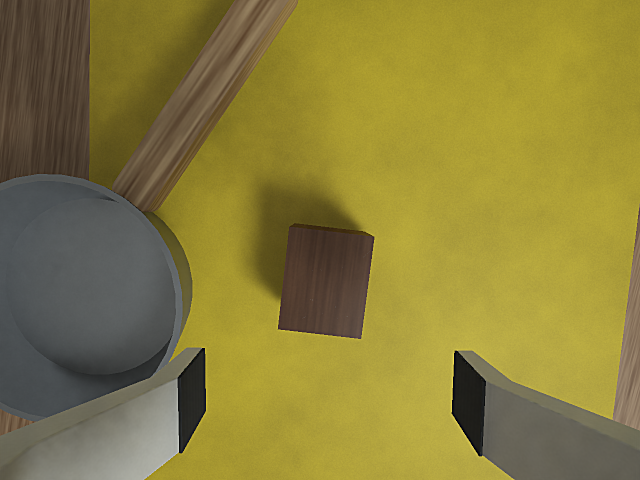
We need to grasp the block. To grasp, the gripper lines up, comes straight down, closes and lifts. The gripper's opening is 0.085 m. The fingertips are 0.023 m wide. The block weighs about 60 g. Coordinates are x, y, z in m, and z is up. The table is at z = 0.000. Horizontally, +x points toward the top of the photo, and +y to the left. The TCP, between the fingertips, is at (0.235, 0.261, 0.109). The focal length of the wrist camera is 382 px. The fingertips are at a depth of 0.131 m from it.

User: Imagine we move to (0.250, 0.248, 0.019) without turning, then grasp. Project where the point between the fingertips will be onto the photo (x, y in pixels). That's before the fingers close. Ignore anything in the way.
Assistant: (348, 285)

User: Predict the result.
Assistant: It's held firmly, and lifts cleanly.

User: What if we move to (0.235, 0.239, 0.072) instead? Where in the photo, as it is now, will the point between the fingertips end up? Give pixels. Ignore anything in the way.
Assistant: (376, 342)

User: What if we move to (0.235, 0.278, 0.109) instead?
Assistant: (279, 380)

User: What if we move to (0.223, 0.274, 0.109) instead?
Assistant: (291, 415)

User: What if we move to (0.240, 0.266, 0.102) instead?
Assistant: (314, 360)

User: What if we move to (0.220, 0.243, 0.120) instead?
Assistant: (385, 440)
